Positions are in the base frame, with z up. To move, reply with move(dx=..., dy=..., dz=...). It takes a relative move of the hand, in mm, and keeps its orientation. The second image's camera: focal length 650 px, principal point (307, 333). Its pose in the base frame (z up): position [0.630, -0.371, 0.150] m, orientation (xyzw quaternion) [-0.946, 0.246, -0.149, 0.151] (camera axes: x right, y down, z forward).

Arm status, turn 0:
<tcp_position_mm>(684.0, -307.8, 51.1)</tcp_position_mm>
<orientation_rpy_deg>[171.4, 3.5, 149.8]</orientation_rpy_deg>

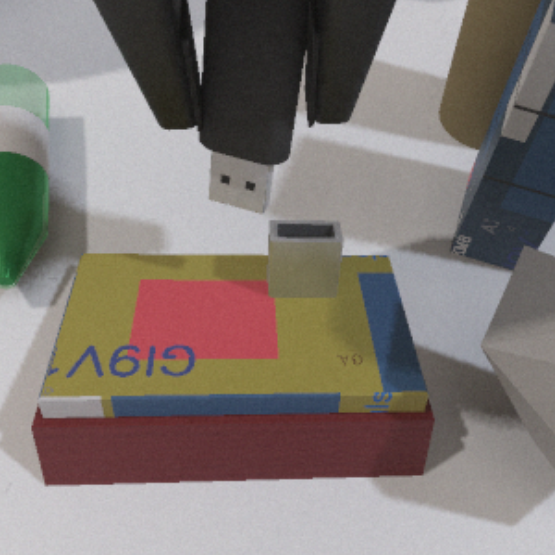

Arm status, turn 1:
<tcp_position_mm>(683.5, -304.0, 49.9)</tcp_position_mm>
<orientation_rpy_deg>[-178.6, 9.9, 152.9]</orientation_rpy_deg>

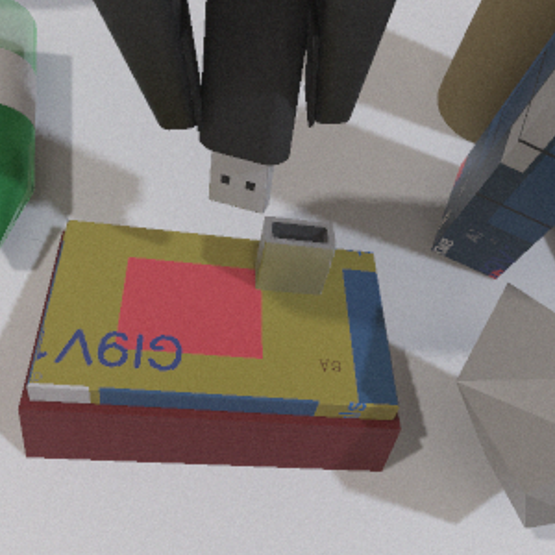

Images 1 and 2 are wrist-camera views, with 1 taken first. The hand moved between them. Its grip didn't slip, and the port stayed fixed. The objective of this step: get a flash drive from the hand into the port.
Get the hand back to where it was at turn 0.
move(dx=0.5, dy=-3.8, dz=1.2)
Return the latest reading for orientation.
[-178.6, 9.9, 152.9]
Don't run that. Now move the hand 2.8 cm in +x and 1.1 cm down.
move(dx=28.0, dy=0.0, dz=-11.0)
